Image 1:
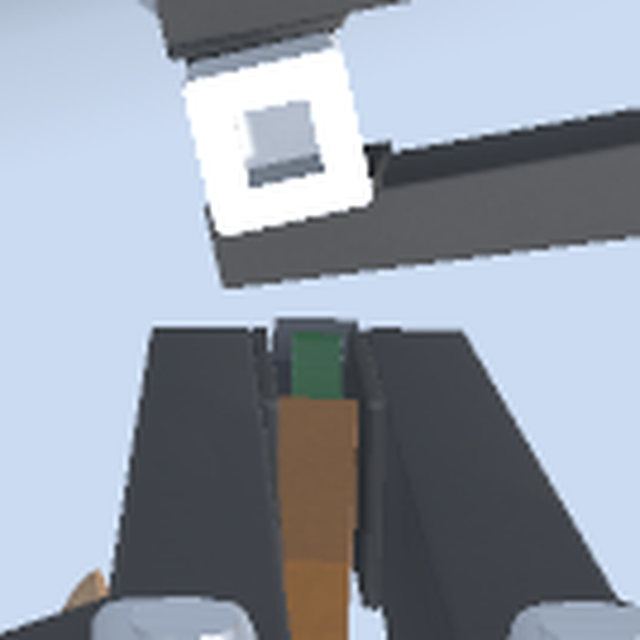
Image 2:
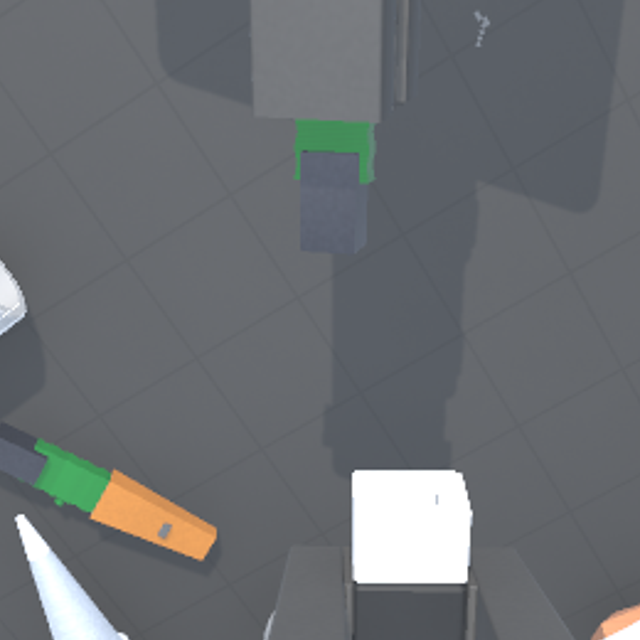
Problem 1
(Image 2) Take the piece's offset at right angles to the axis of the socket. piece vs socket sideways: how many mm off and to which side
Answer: 9.3 mm, left
